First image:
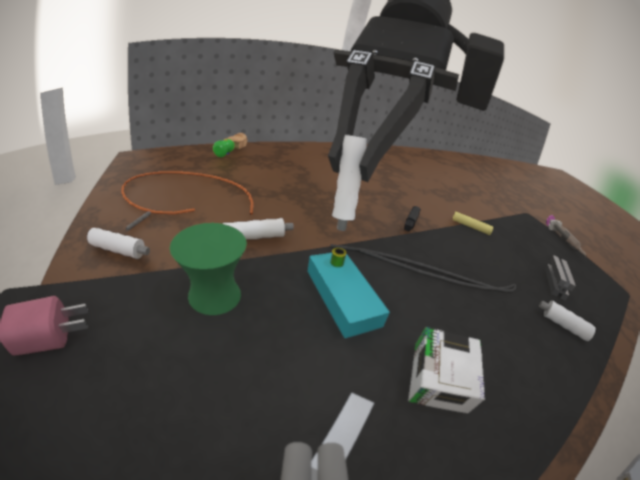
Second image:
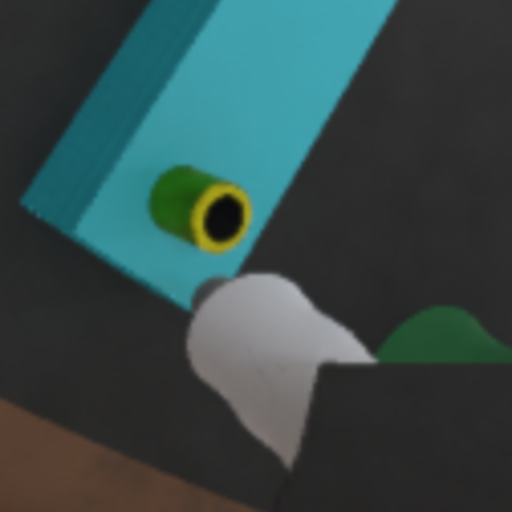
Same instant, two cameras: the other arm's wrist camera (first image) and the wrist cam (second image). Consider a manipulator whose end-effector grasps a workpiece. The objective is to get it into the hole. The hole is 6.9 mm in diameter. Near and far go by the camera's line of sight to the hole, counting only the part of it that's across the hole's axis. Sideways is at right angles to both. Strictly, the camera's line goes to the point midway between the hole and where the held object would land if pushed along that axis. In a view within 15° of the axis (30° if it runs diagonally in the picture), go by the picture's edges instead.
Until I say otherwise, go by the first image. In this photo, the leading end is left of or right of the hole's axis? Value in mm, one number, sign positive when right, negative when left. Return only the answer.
-1.9

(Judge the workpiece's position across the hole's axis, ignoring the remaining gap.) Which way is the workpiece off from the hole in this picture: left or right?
left

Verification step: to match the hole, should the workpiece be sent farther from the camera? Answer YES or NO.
NO

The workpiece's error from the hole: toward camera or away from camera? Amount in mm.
Away from camera, 11.1 mm.

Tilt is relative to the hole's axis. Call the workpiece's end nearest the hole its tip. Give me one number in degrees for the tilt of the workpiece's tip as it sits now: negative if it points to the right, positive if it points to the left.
-2°

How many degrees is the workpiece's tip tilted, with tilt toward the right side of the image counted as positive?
2°

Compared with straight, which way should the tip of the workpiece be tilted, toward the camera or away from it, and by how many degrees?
Away from the camera, 13°
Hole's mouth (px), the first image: [339, 251]
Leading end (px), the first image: [341, 229]
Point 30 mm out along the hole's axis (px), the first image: [347, 213]
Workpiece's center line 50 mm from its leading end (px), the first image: [352, 157]
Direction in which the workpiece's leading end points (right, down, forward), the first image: [-0.13, 0.94, 0.32]
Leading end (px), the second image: [214, 298]
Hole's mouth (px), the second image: [224, 219]
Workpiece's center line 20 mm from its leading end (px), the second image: [294, 376]
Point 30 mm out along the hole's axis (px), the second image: [385, 284]
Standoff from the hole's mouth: 11.0 mm
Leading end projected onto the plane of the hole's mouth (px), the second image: [161, 271]
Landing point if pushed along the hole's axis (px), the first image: [338, 242]
